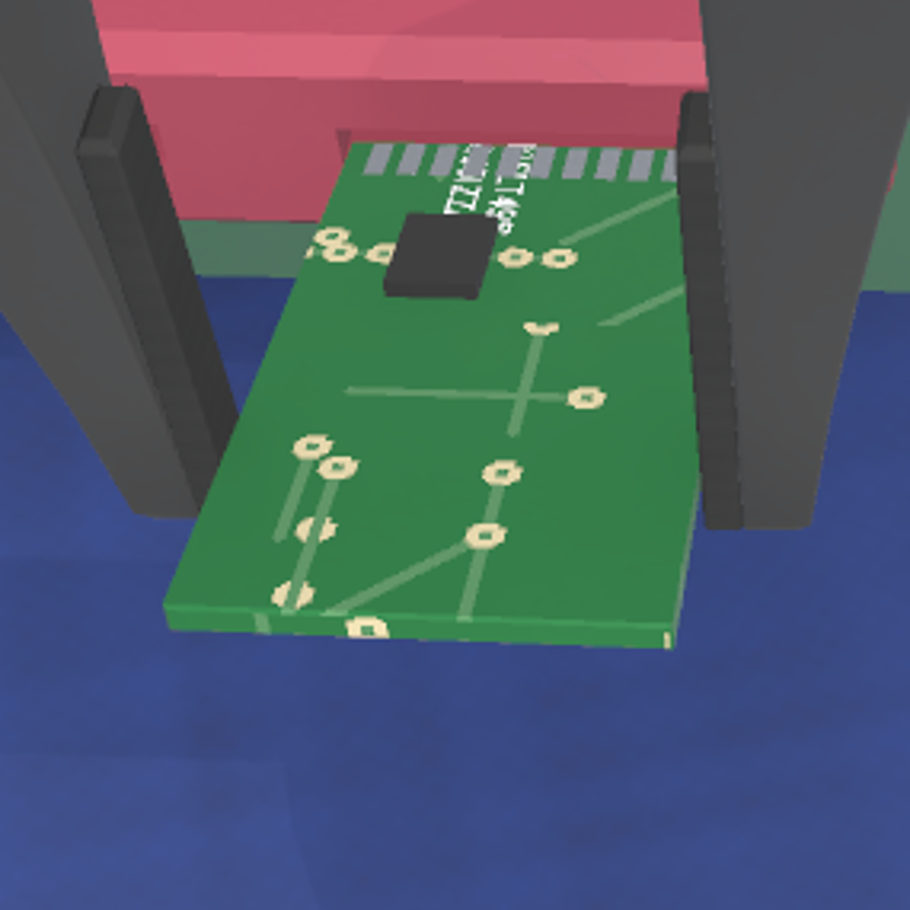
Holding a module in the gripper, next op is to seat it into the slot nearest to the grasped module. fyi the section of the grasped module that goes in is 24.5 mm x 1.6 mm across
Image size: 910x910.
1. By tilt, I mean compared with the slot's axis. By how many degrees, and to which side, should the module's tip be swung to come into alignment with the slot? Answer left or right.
3.7 degrees, left
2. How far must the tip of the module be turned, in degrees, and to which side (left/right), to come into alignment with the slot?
3.7 degrees, left
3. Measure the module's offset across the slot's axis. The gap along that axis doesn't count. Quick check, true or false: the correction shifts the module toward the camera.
False
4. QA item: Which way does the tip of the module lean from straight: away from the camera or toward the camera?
The tip leans 10.3° away from the camera.
